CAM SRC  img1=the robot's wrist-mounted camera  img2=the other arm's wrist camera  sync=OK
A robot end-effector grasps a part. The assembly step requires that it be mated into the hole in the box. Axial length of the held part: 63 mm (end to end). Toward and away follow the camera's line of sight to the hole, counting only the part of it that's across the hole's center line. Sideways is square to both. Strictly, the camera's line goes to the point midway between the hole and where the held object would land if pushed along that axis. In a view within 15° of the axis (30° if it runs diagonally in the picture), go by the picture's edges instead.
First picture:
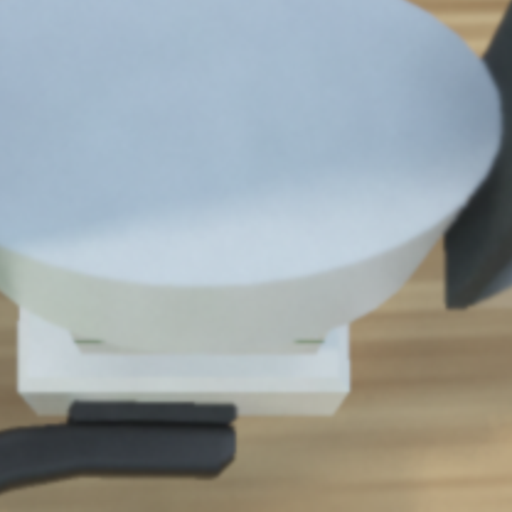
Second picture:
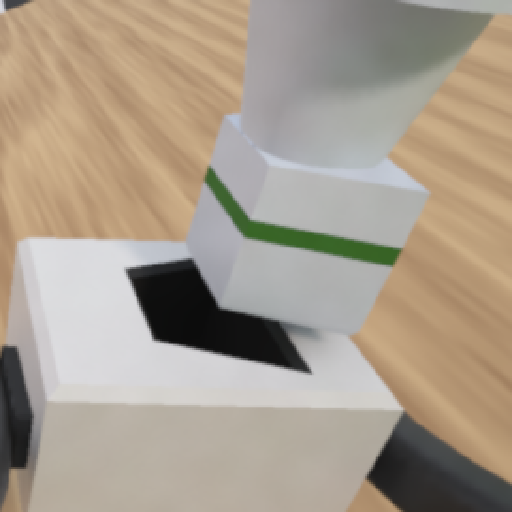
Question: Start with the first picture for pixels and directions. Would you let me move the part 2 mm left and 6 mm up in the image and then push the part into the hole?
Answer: Yes. It's already straight, so go ahead.
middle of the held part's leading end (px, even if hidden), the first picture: (198, 294)
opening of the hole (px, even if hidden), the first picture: (185, 247)
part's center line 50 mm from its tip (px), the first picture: (199, 171)
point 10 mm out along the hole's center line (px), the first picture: (184, 223)
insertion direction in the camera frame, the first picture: [0.00, 0.14, 0.99]
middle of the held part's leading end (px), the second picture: (255, 279)
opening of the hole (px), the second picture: (203, 303)
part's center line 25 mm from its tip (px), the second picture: (343, 50)
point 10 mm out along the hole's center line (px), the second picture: (227, 225)
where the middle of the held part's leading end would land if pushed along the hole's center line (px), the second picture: (248, 298)
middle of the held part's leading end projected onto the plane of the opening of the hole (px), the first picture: (198, 299)
